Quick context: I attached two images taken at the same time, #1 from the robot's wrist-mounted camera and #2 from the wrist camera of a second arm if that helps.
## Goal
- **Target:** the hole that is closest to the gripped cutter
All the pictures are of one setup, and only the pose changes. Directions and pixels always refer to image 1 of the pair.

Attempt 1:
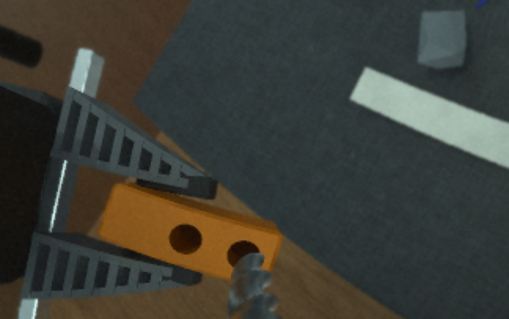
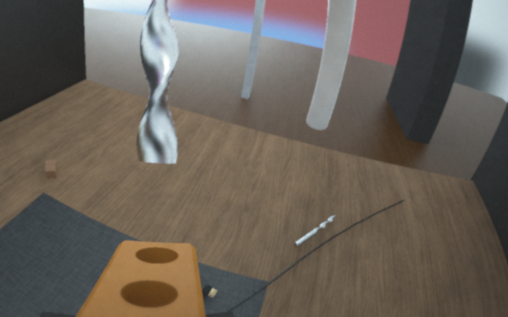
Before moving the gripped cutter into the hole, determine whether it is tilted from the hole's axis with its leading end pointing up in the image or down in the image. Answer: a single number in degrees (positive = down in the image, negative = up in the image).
0

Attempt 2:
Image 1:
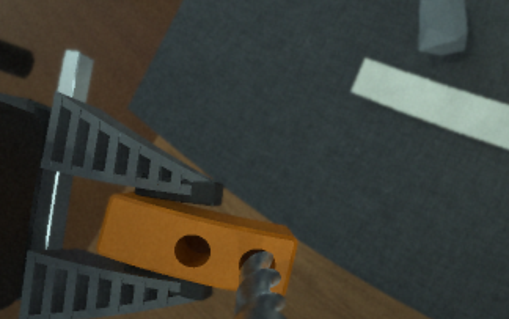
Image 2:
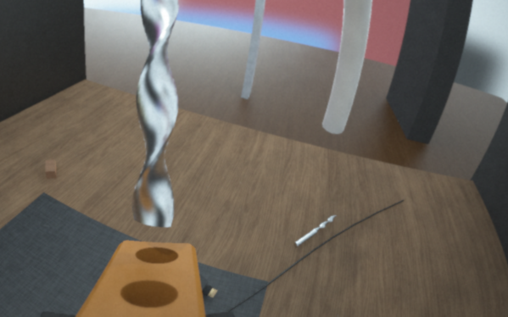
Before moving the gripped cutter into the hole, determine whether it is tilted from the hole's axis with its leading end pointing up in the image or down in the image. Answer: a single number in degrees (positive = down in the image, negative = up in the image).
0

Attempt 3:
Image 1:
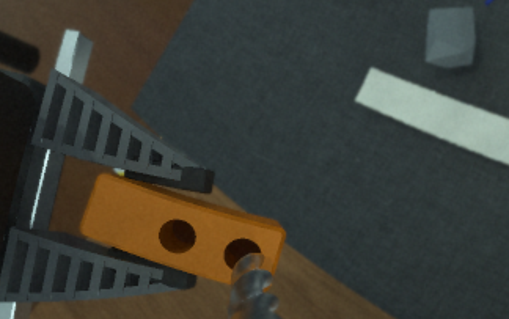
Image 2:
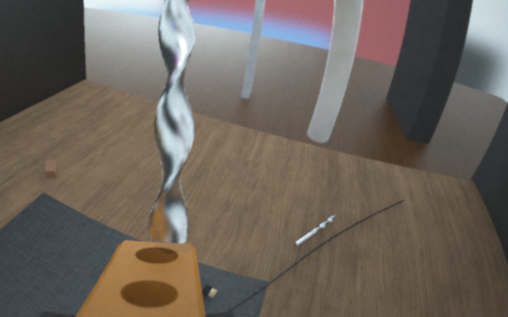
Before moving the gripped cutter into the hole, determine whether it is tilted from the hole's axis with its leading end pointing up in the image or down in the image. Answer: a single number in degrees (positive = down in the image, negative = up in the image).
-1
